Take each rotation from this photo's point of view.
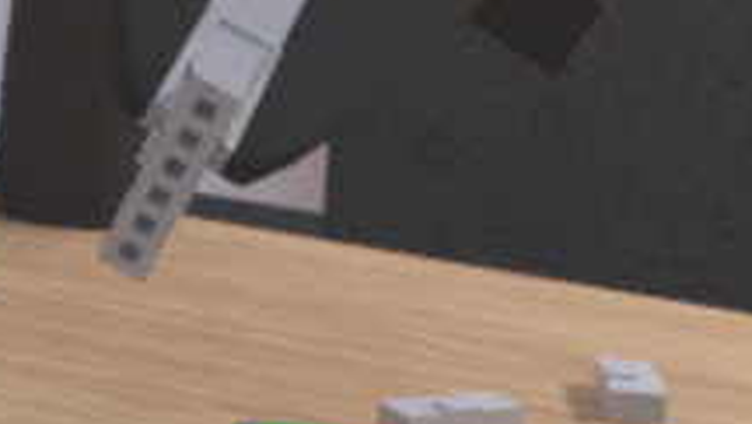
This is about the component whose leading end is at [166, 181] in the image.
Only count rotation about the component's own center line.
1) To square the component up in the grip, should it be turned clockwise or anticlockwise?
Clockwise
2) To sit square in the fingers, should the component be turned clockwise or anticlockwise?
Clockwise
